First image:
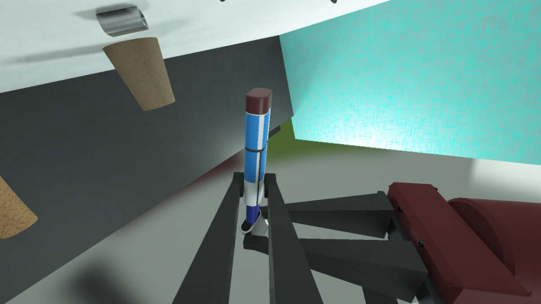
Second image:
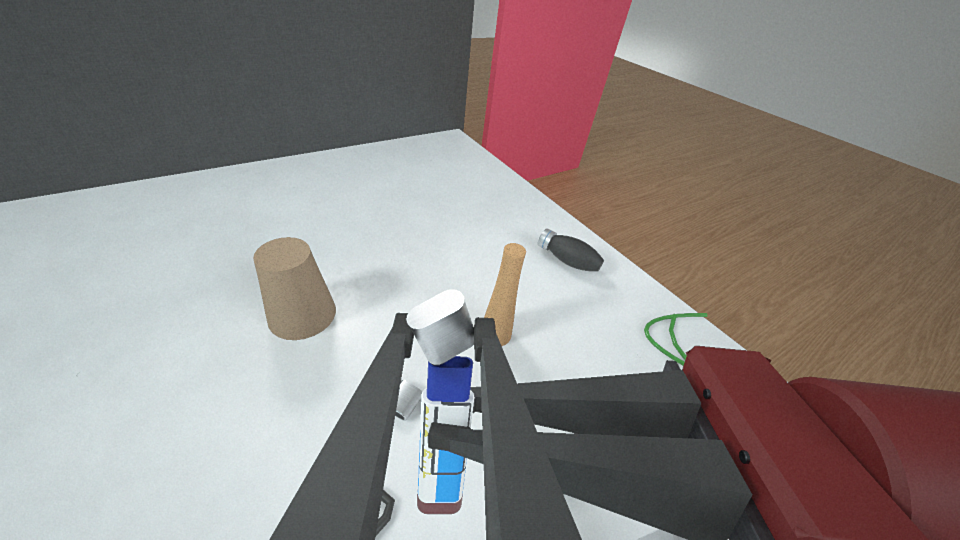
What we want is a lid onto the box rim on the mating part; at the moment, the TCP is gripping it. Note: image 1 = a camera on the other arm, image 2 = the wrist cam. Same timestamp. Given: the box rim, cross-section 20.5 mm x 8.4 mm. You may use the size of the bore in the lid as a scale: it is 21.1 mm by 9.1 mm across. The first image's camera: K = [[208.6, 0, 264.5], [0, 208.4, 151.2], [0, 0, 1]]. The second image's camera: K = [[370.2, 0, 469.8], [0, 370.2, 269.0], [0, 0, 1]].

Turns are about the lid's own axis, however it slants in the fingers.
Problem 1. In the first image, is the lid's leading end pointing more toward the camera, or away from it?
Toward

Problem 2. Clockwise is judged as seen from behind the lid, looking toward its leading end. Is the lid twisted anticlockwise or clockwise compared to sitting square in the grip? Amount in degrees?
Anticlockwise, 27 degrees

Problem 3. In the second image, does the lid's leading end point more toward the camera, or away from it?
Away

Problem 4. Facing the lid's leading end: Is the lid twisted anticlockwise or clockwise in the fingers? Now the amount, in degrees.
Clockwise, 27 degrees
